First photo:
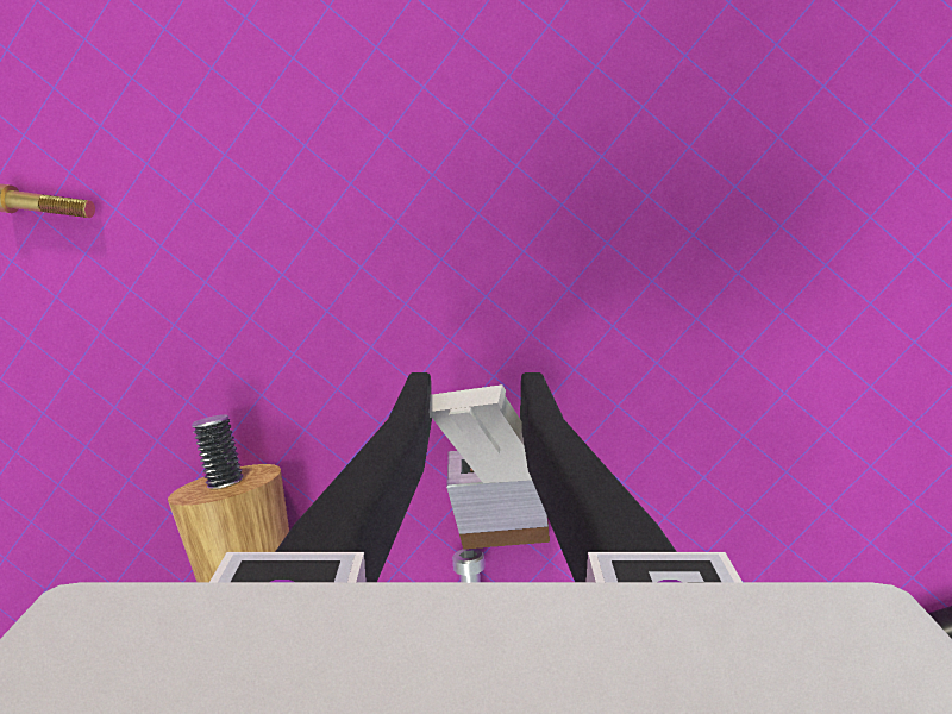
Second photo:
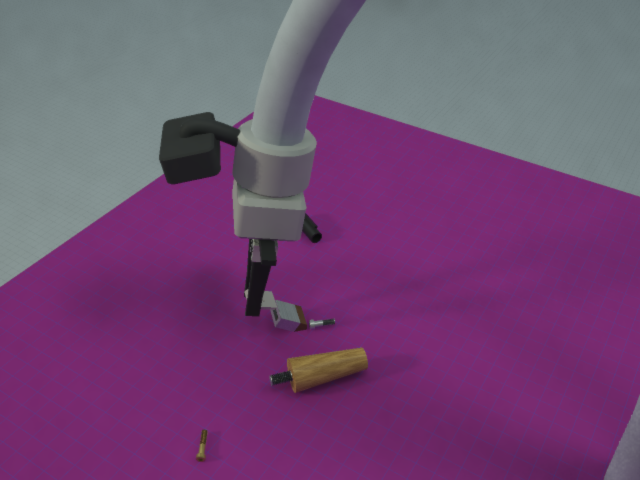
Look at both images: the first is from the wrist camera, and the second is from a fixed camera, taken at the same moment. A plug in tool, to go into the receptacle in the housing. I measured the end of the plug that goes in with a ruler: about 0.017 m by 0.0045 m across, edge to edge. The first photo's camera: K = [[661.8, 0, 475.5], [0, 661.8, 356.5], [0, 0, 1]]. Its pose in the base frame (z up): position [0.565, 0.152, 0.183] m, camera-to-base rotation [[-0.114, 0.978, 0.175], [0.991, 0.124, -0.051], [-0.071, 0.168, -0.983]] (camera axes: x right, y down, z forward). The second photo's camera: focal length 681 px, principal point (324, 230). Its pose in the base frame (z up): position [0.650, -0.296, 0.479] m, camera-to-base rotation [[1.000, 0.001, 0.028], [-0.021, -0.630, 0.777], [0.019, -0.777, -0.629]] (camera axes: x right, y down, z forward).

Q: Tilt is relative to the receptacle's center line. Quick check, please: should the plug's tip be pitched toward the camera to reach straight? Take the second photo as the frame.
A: Yes
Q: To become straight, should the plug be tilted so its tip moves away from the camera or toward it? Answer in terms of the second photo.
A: It should be tilted so its tip moves toward the camera.
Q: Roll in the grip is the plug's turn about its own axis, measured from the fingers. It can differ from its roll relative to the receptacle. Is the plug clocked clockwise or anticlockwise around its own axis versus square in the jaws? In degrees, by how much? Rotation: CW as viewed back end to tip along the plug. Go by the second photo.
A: clockwise, 14°
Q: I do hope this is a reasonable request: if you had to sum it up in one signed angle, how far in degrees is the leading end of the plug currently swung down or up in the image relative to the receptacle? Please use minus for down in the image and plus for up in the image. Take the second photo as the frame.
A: +9°
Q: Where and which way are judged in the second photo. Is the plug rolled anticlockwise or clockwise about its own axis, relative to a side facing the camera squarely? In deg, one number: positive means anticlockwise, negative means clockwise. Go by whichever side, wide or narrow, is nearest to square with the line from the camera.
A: 31
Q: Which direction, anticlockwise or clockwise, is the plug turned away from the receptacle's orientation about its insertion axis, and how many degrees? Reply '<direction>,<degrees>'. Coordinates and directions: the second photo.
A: clockwise,14
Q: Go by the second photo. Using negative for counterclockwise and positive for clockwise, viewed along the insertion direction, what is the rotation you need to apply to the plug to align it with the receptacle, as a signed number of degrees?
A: -14°
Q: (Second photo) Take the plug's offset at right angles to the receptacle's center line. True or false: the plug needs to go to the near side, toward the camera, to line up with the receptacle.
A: False
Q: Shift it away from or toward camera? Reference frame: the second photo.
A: Away
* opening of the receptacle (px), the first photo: (493, 463)
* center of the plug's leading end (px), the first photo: (516, 474)
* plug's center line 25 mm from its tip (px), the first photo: (471, 412)
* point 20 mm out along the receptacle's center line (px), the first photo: (483, 410)
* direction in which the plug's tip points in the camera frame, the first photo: [0.43, 0.66, 0.62]
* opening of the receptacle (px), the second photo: (275, 313)
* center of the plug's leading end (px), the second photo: (273, 300)
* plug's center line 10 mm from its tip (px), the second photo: (265, 300)
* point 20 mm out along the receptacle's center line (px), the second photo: (256, 308)
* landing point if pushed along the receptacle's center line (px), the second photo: (278, 302)
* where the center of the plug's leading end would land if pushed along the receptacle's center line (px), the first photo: (518, 489)
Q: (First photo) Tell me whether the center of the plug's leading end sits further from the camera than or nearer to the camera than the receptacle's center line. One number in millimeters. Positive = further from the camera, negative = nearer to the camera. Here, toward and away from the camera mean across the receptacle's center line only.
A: -9.6
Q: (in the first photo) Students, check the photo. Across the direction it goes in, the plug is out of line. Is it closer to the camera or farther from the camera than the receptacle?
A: Closer
